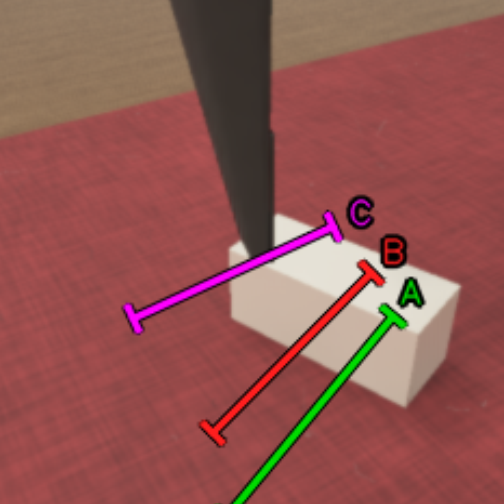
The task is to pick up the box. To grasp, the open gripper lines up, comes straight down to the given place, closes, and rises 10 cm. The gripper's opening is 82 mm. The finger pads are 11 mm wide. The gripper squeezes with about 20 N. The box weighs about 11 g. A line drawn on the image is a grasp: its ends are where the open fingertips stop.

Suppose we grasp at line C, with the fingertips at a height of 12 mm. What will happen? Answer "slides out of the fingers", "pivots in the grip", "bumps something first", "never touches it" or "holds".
slides out of the fingers
